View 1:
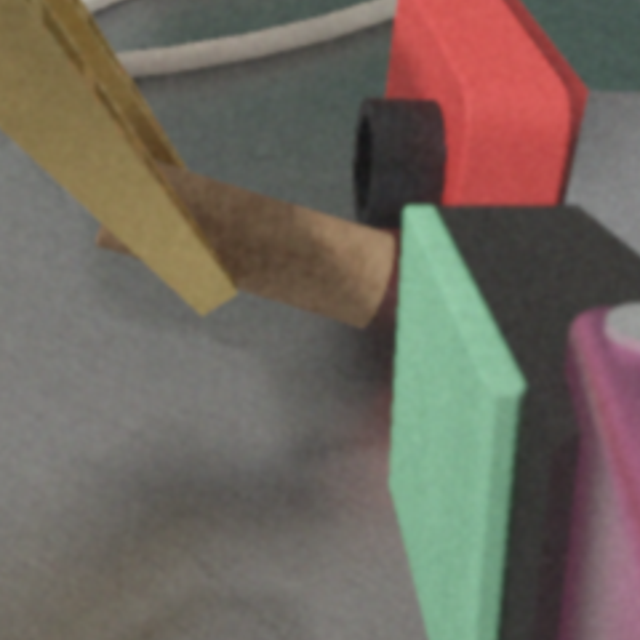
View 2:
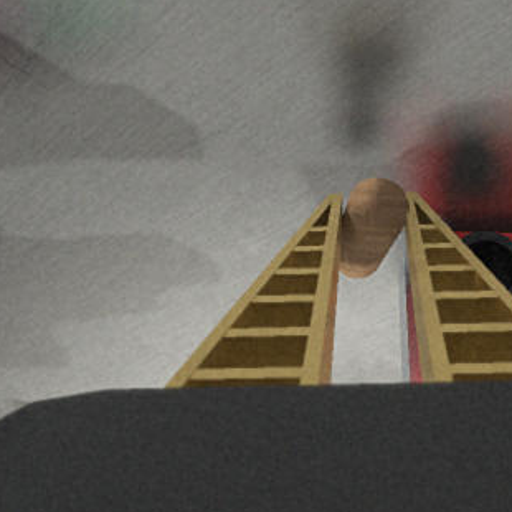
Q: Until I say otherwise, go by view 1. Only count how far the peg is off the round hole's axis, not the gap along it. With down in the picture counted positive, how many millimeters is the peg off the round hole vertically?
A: 16.0 mm
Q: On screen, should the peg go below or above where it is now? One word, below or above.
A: above
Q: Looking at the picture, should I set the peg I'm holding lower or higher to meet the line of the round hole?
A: higher
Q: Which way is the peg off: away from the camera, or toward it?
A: toward
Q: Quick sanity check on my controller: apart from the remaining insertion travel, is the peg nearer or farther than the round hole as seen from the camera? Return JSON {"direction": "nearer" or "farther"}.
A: {"direction": "nearer"}
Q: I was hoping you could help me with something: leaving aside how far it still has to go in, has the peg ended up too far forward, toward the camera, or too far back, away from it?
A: forward
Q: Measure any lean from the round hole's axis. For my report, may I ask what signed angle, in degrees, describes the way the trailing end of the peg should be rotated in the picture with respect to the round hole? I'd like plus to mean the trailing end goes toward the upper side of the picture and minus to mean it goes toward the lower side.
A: -16°
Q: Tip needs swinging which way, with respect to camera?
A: Toward the camera.
